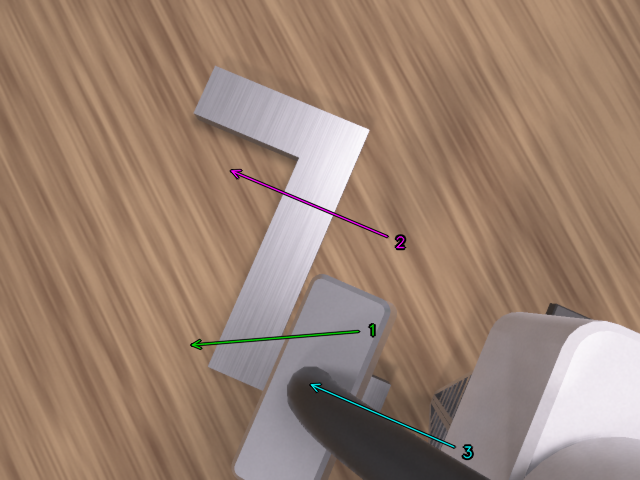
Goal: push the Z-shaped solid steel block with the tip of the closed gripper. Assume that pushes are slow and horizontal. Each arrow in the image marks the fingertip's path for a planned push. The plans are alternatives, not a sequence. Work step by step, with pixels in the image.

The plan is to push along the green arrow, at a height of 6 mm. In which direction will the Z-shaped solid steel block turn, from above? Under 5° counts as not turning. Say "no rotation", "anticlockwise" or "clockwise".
Center of mass: (290, 247)
Path: (358, 331) to (192, 345)
Looking along the push, its line passes 45 mm left of the center of mass.
Pushing on the left turns it clockwise.
Answer: clockwise

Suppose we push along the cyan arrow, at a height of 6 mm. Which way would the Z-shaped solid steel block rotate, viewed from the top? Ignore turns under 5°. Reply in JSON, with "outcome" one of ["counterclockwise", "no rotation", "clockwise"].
Center of mass: (290, 247)
Path: (454, 446) to (311, 384)
Looking along the push, its line passes 59 mm left of the center of mass.
Pushing on the left turns it clockwise.
Answer: {"outcome": "clockwise"}
